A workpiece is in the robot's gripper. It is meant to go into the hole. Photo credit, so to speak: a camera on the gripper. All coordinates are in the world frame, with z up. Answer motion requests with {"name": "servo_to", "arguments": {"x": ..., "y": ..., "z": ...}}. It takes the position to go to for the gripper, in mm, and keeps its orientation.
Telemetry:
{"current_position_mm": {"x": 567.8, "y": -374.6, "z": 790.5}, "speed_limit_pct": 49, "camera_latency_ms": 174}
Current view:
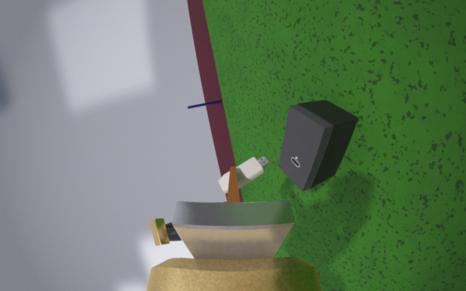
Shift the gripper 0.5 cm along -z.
{"name": "servo_to", "arguments": {"x": 567.8, "y": -374.6, "z": 785.5}}
